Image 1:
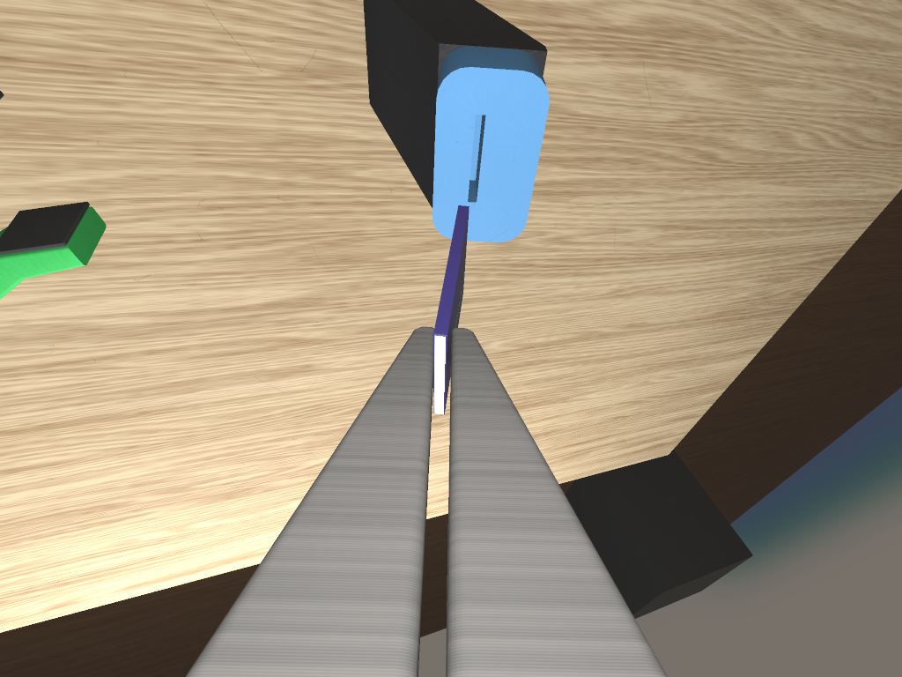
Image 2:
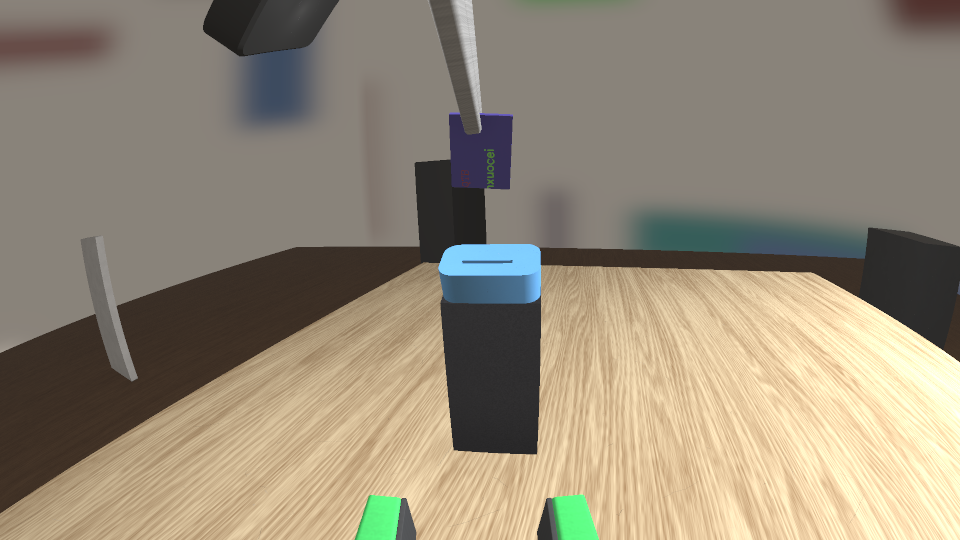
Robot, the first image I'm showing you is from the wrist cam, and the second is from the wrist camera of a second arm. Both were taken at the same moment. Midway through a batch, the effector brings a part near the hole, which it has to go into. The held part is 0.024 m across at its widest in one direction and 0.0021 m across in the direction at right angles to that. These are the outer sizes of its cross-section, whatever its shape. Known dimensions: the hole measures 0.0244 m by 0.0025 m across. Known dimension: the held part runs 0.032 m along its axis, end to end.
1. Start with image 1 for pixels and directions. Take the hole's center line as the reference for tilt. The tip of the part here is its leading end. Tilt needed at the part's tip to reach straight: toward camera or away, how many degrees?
Away, 5.3°

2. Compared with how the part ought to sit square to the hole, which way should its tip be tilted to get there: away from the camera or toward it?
Away from the camera

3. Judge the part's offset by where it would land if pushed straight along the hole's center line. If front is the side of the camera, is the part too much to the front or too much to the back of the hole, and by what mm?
Too much to the back, 0.7 mm.

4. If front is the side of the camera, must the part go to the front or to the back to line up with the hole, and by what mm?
To the front, 0.7 mm.

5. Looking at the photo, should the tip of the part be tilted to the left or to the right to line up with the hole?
To the left.

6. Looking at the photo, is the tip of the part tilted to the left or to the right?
To the right.

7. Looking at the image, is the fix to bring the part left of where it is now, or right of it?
The fix is to bring it right.

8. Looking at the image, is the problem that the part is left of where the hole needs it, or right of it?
It's left of it.
